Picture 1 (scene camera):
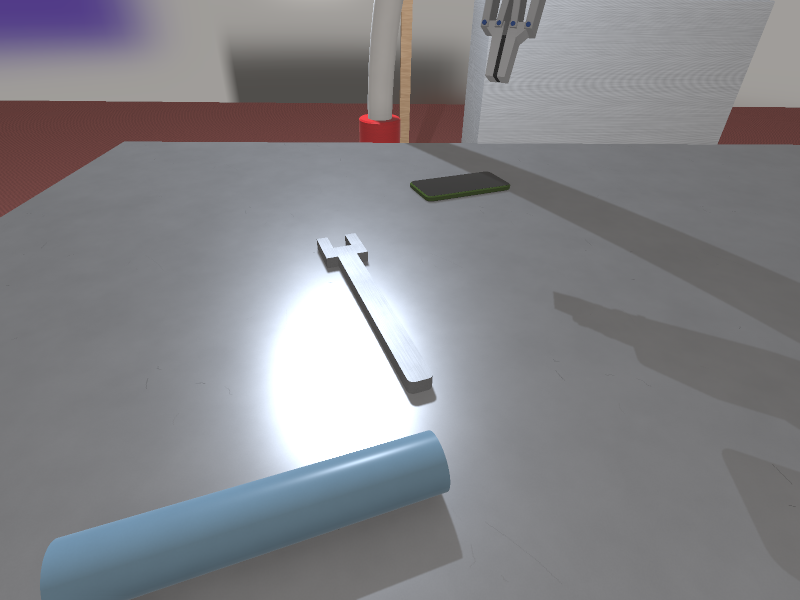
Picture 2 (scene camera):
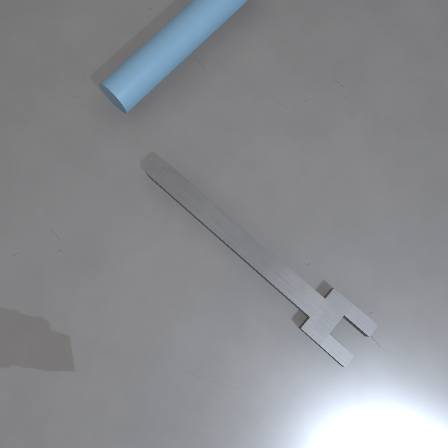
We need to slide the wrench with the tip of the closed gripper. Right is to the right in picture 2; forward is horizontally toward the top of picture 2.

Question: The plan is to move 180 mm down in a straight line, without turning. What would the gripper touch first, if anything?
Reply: The table
